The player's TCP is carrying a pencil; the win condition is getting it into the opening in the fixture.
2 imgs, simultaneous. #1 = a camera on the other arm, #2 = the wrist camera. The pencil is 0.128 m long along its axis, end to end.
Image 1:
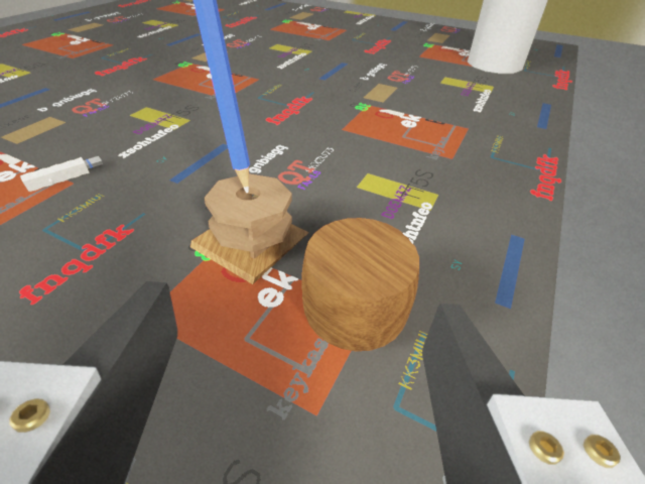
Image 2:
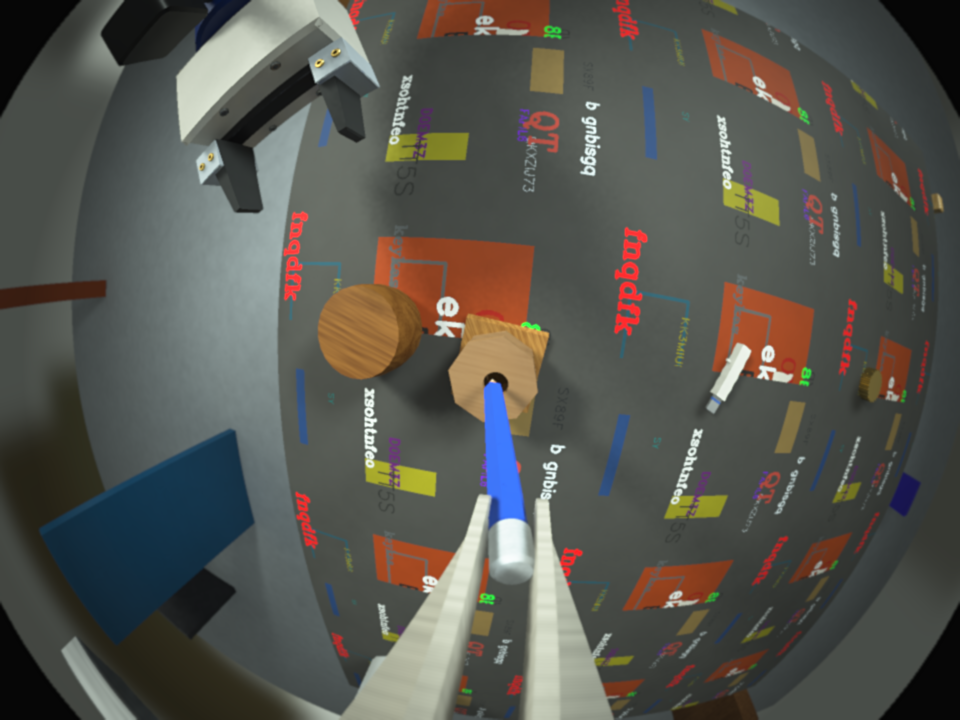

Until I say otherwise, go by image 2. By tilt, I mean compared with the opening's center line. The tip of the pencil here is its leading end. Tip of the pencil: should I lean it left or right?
Right.
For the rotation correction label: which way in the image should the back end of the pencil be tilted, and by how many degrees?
Left, 7.9°
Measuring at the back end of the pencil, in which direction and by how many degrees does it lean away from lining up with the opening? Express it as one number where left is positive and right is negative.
-7.9°
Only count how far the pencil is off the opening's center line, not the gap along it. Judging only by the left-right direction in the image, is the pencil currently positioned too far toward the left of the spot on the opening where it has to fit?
Yes
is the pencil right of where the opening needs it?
no
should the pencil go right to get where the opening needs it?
yes
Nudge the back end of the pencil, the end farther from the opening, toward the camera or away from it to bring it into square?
Away from it
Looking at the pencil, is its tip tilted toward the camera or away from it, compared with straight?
away
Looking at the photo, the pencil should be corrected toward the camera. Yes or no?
No
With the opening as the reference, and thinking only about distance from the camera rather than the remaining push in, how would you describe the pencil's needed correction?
Further from the camera
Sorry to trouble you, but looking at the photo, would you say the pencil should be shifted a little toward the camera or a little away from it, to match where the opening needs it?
away
